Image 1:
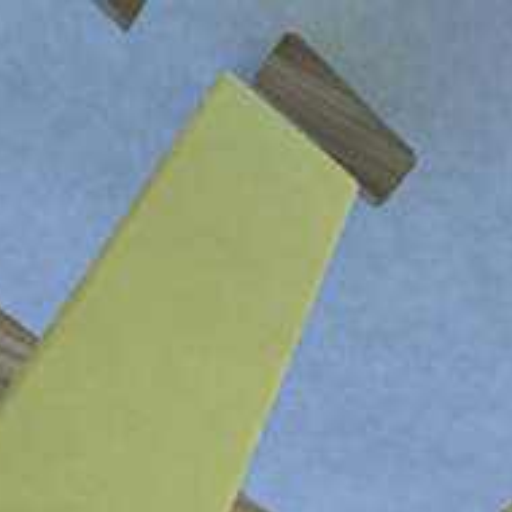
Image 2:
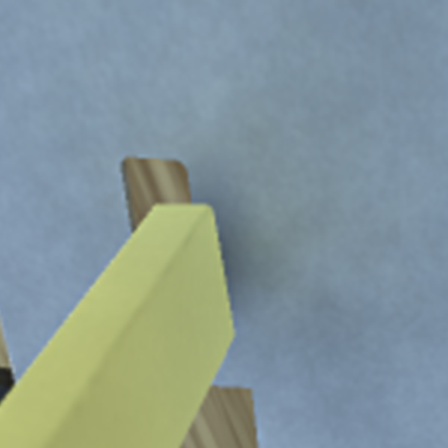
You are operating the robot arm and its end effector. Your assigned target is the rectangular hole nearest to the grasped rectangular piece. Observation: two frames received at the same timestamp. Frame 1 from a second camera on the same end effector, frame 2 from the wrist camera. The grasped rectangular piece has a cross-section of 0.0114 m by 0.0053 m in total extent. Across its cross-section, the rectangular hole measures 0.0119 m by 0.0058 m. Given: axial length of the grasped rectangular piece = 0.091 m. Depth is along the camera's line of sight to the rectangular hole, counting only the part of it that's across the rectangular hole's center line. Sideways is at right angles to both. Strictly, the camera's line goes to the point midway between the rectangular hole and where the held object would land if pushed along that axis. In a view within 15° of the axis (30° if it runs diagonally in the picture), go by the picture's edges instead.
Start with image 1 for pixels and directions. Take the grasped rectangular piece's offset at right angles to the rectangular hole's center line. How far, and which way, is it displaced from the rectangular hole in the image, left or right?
2.3 mm left
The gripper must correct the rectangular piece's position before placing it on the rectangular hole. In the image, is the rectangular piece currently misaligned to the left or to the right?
To the left
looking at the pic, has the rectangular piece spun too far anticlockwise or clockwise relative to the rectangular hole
anticlockwise
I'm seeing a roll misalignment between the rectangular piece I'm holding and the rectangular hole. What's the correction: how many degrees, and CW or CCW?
3° CW
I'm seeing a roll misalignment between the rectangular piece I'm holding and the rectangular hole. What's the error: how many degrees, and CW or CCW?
3° CCW
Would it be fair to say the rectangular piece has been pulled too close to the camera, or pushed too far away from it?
pushed
